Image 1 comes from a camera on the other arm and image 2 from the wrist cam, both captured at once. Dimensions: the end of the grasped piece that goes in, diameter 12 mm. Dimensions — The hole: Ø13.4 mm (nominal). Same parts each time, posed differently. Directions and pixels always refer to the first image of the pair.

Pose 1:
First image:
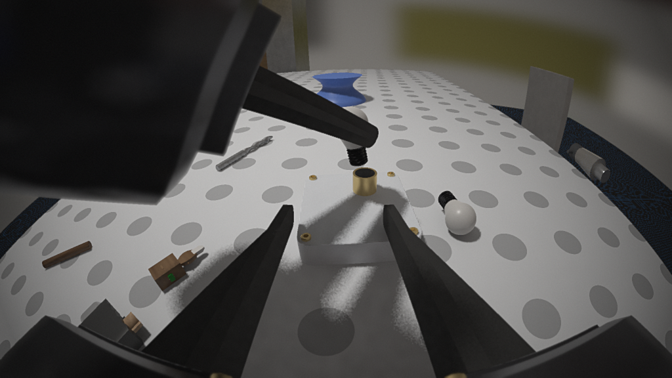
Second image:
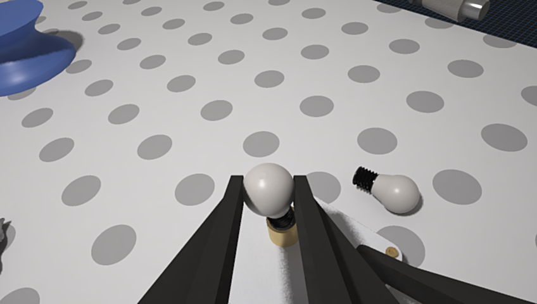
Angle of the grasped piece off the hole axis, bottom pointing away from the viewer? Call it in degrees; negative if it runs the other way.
1
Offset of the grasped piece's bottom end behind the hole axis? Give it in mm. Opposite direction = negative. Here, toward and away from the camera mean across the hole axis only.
-4.4
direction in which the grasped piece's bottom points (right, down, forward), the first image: [0.22, 0.83, 0.51]
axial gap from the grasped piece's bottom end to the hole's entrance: 9.9 mm

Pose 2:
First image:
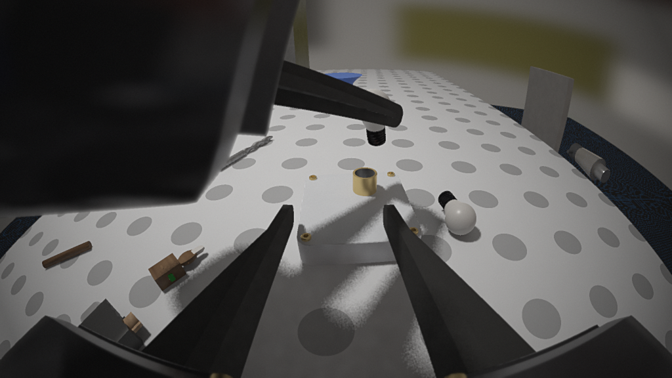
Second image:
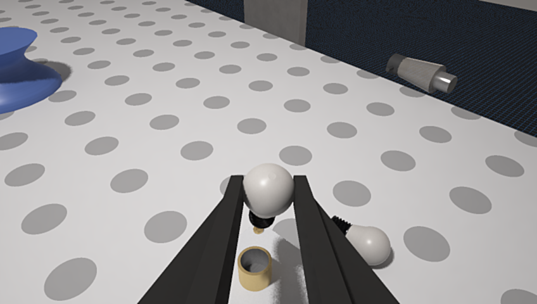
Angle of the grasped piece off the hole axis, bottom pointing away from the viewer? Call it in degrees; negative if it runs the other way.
18
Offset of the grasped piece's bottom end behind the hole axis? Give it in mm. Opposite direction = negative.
3.5
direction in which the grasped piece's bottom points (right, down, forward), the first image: [0.17, 0.64, 0.75]
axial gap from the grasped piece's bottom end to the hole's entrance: 21.4 mm

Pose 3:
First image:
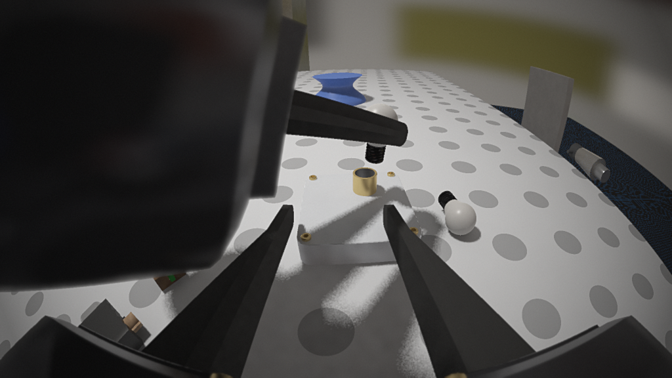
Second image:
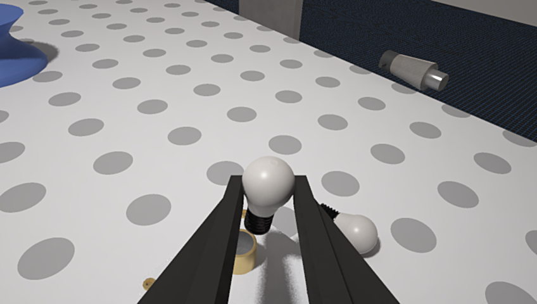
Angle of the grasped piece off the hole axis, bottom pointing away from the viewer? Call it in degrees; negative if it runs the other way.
6
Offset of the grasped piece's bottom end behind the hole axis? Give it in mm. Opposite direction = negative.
-5.1
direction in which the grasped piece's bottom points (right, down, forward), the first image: [-0.06, 0.79, 0.61]
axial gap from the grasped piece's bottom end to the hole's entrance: 12.5 mm

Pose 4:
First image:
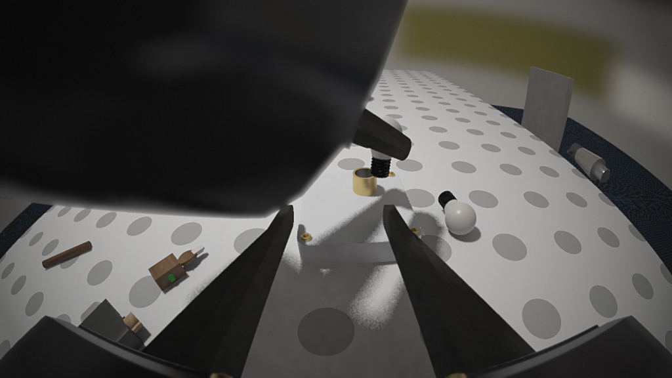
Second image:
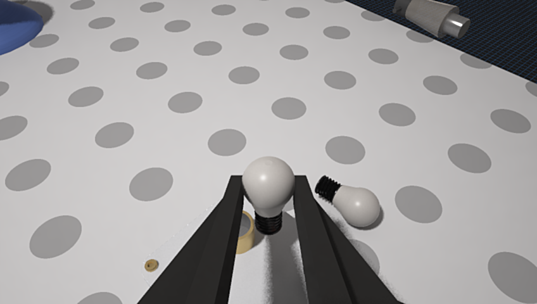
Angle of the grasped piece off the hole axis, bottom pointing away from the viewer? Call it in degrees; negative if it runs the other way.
-6
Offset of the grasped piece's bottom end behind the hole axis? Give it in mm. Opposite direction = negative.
-12.2
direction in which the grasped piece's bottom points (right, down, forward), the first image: [-0.06, 0.89, 0.44]
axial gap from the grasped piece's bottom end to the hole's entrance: 5.7 mm
